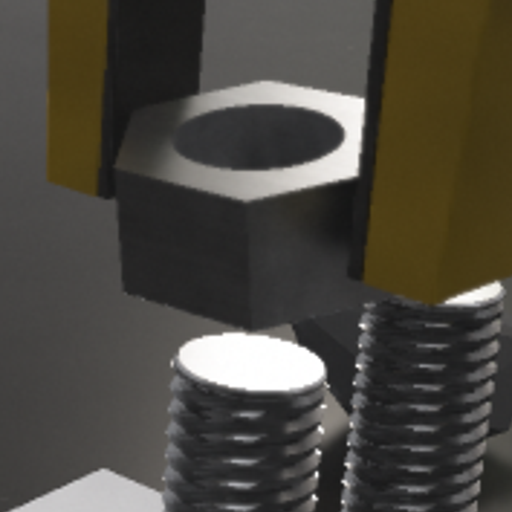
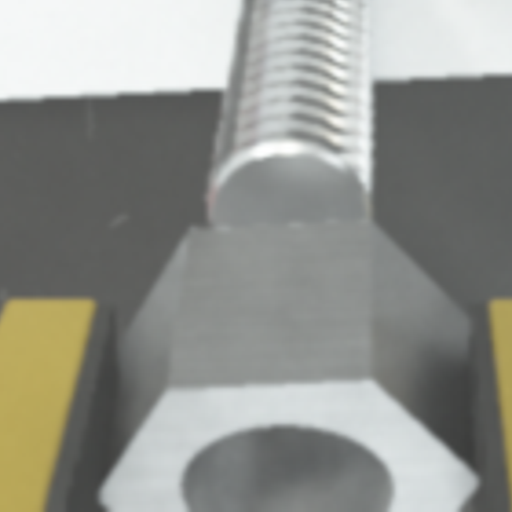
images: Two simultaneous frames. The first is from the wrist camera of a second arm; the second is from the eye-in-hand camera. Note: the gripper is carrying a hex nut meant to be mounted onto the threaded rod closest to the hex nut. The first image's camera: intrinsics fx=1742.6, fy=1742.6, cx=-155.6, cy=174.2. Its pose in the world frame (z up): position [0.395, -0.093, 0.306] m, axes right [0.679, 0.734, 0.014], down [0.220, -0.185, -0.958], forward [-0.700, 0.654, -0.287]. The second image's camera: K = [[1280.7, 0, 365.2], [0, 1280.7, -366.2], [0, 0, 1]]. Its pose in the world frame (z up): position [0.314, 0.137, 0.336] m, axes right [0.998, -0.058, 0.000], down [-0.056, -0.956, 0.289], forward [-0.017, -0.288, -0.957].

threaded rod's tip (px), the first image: [250, 361]
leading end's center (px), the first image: [261, 261]
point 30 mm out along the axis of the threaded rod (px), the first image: [275, 75]
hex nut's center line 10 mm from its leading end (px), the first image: [258, 170]
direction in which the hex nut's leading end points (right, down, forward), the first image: [0.13, 0.91, 0.39]
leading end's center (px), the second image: [296, 323]
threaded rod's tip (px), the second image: [289, 215]
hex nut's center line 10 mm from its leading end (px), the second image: [290, 441]
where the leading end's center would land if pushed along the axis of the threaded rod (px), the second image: [302, 226]
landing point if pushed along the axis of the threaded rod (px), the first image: [252, 367]
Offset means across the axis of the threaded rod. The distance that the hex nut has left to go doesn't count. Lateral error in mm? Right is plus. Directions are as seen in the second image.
1.3 mm
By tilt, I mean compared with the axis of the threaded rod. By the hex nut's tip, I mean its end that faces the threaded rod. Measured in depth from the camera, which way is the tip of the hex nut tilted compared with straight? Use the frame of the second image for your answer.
Toward the camera
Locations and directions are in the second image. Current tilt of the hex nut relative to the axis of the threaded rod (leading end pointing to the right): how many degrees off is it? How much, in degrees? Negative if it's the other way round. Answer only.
-1
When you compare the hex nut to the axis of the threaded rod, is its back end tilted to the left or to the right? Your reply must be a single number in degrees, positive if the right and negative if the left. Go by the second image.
1
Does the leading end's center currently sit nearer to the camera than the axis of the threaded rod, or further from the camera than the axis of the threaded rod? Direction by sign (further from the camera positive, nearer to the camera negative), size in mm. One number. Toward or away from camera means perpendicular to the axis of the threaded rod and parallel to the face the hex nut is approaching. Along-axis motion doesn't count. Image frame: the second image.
1.1
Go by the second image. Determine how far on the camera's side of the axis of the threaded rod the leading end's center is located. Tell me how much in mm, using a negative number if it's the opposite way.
-1.1
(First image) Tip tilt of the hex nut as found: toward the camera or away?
As found, the tip is tilted 8° away from the camera.
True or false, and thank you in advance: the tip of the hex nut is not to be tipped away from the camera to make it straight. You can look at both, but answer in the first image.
True
